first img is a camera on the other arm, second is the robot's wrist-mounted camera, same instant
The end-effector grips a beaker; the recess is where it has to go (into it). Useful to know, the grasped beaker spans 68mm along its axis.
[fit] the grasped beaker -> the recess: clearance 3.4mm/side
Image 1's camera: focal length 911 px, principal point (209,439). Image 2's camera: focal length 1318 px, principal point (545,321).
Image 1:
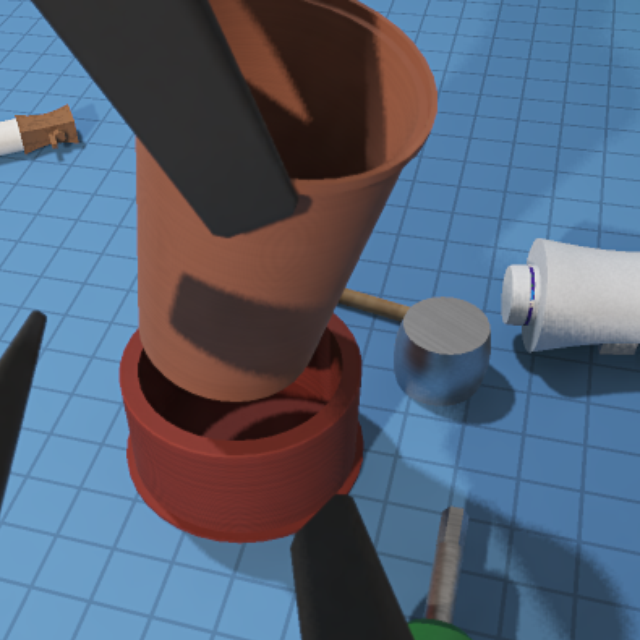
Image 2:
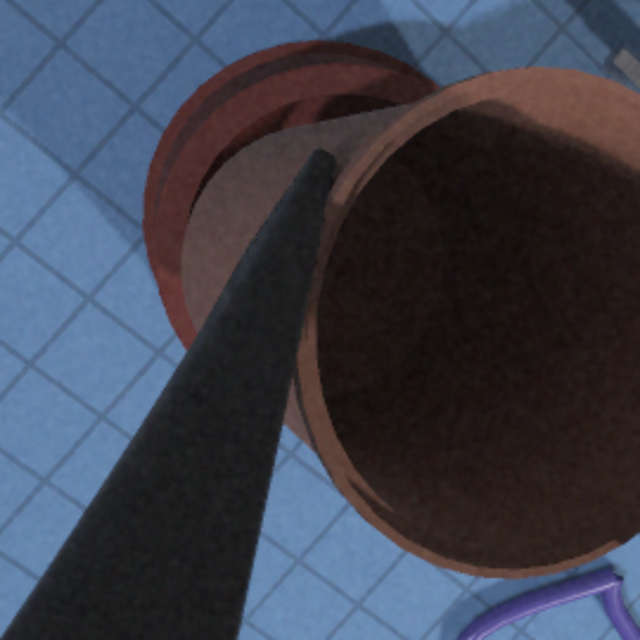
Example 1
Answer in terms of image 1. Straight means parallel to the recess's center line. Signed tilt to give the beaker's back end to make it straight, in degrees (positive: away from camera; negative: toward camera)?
+10°
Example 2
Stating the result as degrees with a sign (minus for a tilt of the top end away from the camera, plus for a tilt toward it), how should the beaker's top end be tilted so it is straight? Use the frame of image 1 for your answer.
-10°
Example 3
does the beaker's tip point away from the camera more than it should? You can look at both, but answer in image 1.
yes
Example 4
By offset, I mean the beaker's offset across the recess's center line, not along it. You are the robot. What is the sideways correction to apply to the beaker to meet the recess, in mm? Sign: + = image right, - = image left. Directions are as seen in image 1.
+2.3 mm
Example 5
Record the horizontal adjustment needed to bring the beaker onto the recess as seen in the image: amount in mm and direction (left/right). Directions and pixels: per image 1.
2.3 mm right
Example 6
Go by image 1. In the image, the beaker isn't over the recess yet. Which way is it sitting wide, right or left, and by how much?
Left, 2.3 mm
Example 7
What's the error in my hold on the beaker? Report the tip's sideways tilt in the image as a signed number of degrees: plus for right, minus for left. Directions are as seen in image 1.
-10°
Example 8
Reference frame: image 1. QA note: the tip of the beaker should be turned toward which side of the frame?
Right
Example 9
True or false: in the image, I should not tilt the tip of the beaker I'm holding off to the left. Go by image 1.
True
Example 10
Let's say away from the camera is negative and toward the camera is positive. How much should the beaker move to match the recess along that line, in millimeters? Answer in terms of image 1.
+4.0 mm
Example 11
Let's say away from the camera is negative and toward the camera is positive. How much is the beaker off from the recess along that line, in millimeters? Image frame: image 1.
-4.0 mm
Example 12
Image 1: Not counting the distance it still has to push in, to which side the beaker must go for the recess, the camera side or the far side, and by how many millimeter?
To the camera side, 4.0 mm.
